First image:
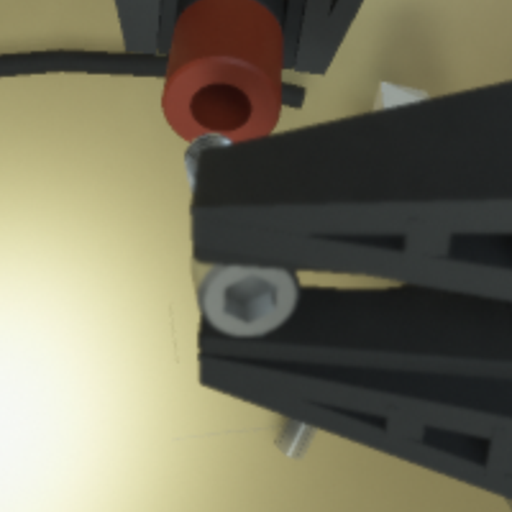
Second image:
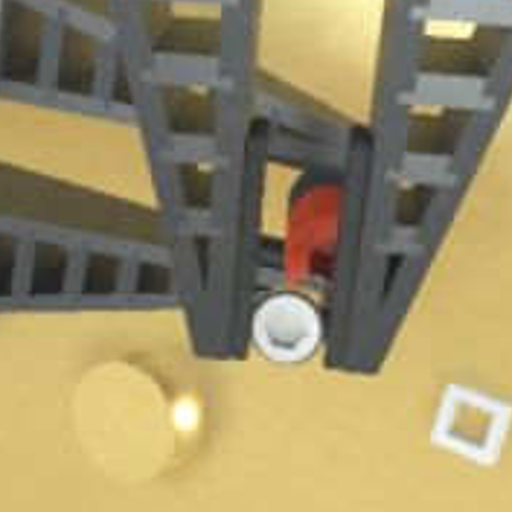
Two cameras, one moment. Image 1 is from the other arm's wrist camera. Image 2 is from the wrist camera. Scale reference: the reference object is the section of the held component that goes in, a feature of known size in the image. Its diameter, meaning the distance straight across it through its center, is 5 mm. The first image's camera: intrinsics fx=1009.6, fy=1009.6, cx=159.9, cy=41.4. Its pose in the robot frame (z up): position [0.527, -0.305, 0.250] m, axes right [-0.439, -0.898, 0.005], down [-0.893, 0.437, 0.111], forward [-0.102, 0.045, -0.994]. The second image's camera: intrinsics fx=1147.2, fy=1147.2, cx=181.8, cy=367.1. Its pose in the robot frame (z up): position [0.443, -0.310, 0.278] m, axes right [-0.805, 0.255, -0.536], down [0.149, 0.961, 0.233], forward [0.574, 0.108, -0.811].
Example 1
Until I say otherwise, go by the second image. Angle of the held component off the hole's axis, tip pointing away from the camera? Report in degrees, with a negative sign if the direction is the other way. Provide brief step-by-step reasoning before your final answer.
Tip at (312, 295)
20 mm back along its center line: (286, 328)
If it were straight, that would be at (312, 372)
The difference has a component of 42.2 px closer to the camera
At about 8.94 px/mm, that's 42.2 / 8.94 = 4.7 mm
Its back end leans asin(4.7 / 20) = 14° that way, so its tip points farther from the camera
=> 14

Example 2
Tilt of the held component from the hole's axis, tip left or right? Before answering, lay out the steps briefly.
Tip at (312, 295)
20 mm back along its center line: (286, 328)
If it were straight, that would be at (312, 372)
The difference has a component of 24.6 px left
At about 9.97 px/mm, that's 24.6 / 9.97 = 2.5 mm
Its back end leans asin(2.5 / 20) = 7° that way, so its tip points right
=> Right

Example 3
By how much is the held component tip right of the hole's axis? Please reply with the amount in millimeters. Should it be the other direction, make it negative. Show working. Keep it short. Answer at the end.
Tip at (312, 295), hole at (333, 263)
Gap along the axis ≈ 10.4 mm
Pushed straight in, it lands at (312, 262)
Its miss has a component of 20.8 px left
Scale that way ≈ 8.08 px/mm
Offset = 20.8 / 8.08 = 2.6 mm
=> -2.6
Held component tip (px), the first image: (210, 155)
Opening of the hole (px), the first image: (220, 108)
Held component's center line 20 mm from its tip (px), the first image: (249, 295)
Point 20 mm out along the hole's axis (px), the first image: (205, 251)
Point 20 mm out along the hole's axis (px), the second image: (336, 330)
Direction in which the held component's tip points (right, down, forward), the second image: [0.24, -0.22, 0.95]
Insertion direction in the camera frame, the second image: [0.10, -0.45, 0.89]
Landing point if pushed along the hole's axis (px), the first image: (217, 87)

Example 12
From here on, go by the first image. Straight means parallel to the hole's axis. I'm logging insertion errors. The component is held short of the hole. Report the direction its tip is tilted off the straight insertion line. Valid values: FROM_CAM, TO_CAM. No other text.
FROM_CAM

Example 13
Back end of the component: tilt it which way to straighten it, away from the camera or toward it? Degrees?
Away from the camera, 10°
